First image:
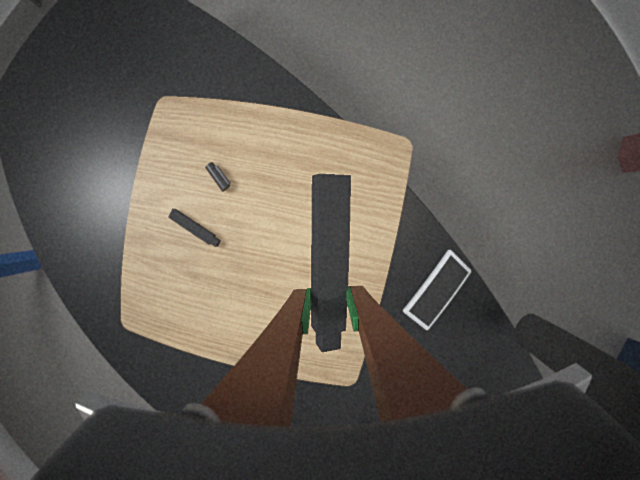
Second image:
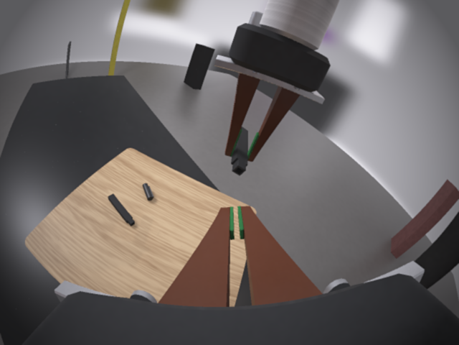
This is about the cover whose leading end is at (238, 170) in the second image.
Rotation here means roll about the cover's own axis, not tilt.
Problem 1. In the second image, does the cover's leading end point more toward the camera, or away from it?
toward
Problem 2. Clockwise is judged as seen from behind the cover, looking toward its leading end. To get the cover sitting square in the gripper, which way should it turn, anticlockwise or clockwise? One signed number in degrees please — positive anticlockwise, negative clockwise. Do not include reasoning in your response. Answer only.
-20
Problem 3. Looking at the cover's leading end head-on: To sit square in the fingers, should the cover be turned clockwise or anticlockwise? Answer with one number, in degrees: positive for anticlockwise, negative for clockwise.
+20
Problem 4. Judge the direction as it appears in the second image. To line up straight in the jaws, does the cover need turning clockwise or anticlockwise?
anticlockwise
